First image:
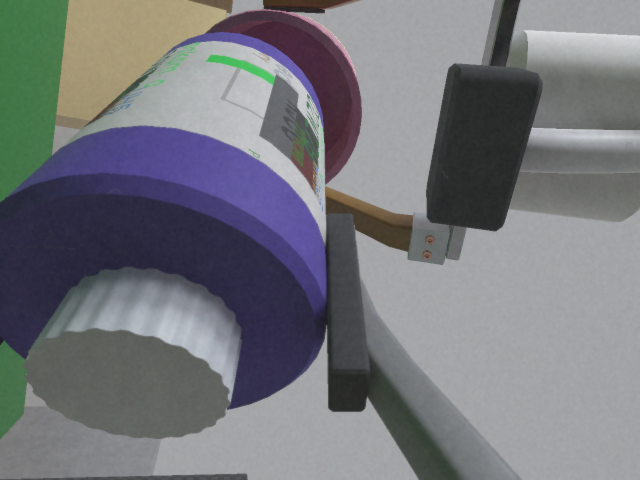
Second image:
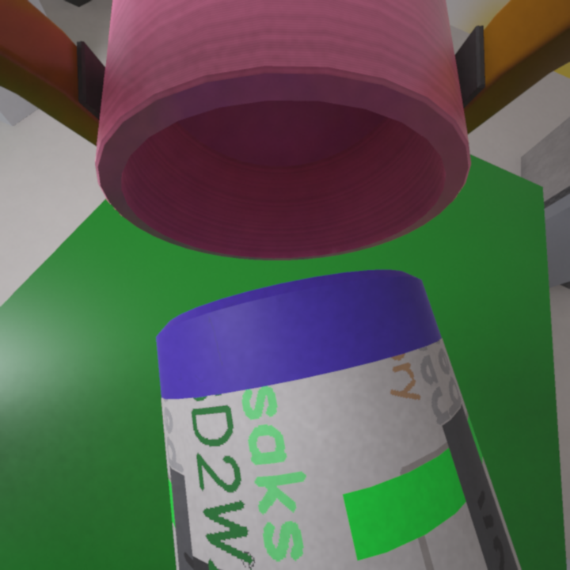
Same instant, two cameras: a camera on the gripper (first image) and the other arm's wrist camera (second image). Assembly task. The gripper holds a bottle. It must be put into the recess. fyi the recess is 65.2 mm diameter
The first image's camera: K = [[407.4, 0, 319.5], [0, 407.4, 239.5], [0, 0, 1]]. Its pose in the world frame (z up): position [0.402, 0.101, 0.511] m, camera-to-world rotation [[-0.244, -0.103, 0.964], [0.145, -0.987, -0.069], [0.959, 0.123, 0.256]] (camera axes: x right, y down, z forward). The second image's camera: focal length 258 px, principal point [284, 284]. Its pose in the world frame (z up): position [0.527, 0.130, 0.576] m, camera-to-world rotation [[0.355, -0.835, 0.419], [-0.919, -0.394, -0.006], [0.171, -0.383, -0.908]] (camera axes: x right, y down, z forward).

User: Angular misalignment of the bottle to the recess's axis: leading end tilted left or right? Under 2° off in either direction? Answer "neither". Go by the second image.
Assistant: Left
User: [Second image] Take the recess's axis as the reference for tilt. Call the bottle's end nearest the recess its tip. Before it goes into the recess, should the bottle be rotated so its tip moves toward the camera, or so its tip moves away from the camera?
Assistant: It should be rotated so its tip moves toward the camera.
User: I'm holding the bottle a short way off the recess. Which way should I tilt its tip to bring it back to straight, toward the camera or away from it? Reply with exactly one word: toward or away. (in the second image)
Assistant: toward
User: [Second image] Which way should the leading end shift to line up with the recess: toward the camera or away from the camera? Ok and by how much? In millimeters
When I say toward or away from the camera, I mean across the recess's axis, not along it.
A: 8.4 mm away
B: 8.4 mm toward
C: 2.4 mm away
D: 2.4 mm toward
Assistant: B
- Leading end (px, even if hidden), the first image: [236, 127]
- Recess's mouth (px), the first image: [269, 115]
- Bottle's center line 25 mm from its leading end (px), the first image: [222, 161]
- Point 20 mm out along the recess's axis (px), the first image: [260, 126]
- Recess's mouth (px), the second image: [284, 220]
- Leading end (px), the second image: [289, 308]
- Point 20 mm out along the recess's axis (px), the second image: [286, 305]
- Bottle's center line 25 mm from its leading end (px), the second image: [311, 413]
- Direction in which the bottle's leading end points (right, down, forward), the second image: [-0.20, -0.95, 0.23]
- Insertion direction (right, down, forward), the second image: [-0.02, -0.99, 0.17]
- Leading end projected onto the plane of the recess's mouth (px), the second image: [287, 233]
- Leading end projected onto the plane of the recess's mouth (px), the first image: [248, 115]
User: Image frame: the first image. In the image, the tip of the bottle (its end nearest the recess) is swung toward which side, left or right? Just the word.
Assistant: left
